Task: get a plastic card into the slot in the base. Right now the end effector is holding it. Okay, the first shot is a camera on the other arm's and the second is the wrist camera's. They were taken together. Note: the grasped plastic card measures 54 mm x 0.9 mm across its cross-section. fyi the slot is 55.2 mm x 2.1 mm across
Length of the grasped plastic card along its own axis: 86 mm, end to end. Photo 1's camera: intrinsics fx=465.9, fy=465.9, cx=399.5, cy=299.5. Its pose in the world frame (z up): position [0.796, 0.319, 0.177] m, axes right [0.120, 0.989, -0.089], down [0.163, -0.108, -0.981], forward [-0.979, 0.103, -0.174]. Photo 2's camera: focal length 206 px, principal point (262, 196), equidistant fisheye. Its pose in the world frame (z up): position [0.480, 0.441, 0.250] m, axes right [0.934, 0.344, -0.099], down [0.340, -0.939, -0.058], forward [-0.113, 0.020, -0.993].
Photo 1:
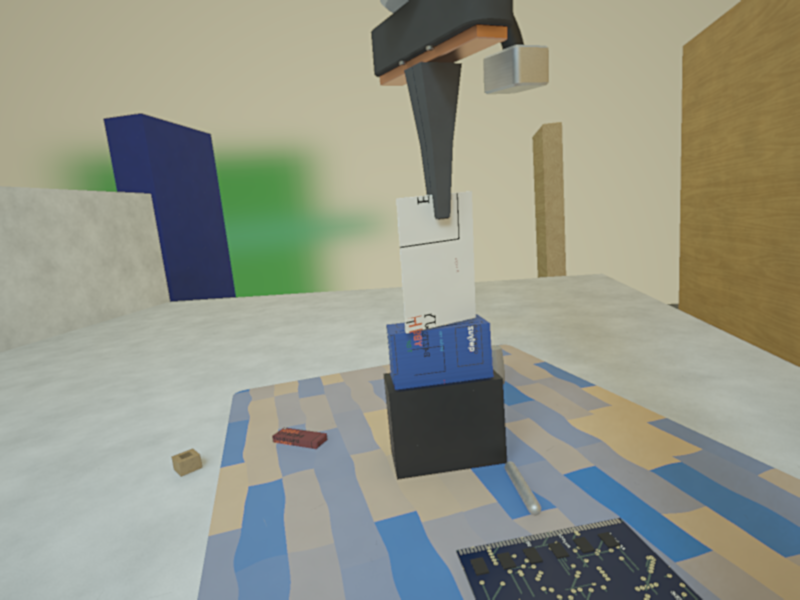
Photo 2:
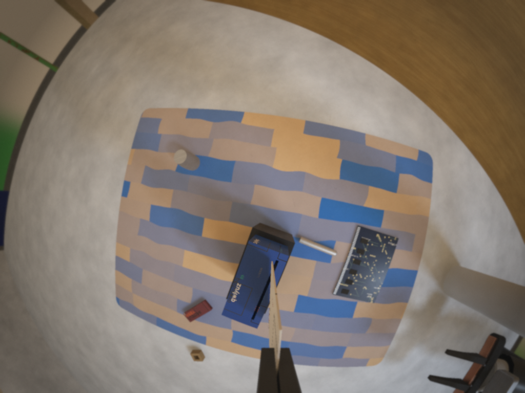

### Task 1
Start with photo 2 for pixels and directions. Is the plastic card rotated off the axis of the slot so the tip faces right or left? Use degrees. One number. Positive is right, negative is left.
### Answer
-5.2
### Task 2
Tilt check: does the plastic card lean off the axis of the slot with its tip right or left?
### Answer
left
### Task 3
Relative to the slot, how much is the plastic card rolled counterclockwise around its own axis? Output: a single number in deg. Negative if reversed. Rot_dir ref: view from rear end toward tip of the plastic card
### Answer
18.5
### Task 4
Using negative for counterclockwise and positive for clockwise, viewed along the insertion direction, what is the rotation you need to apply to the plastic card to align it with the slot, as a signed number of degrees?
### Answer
+18.5°
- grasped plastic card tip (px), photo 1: (441, 325)
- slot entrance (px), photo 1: (439, 326)
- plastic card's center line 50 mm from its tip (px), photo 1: (438, 251)
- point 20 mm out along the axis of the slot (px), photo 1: (437, 297)
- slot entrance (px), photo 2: (264, 292)
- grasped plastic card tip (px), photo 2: (270, 294)
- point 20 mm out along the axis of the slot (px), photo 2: (261, 303)
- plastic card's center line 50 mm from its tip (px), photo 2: (272, 332)
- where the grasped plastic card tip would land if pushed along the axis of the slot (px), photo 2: (270, 293)
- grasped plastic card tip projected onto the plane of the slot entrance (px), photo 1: (442, 327)
